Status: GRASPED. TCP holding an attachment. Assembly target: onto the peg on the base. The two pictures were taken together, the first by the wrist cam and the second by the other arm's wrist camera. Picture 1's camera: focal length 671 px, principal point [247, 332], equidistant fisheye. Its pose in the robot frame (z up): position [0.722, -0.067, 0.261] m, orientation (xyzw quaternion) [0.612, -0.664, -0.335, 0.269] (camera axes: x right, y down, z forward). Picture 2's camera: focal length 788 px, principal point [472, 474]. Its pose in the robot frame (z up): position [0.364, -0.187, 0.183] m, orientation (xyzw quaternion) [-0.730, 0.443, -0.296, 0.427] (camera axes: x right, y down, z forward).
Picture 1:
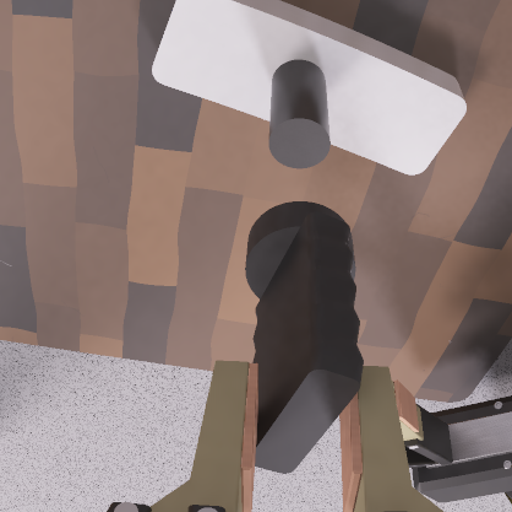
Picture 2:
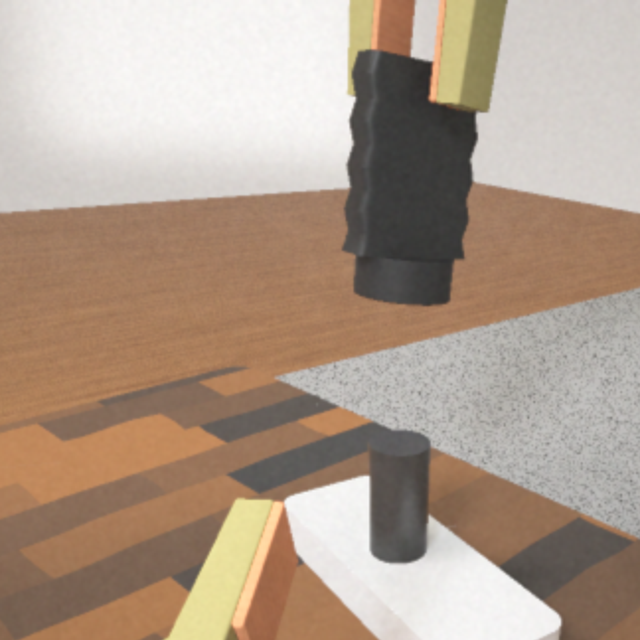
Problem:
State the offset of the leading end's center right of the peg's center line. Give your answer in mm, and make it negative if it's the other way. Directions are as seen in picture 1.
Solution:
0.0

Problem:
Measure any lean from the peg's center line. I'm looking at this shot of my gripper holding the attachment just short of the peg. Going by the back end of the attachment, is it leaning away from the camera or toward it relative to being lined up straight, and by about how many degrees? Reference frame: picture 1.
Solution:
Toward the camera, 7°
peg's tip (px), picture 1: [299, 144]
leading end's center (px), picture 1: [300, 244]
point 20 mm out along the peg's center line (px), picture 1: [299, 178]
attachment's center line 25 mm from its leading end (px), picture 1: [300, 299]
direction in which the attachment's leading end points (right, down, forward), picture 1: [0.06, -0.69, 0.72]
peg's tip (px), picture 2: [399, 442]
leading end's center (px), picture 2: [401, 296]
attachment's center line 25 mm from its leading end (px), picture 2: [408, 215]
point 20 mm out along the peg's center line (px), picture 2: [400, 389]
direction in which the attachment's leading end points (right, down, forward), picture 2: [-0.12, 0.93, 0.36]
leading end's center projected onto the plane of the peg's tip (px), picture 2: [399, 442]
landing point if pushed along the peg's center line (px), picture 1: [299, 144]
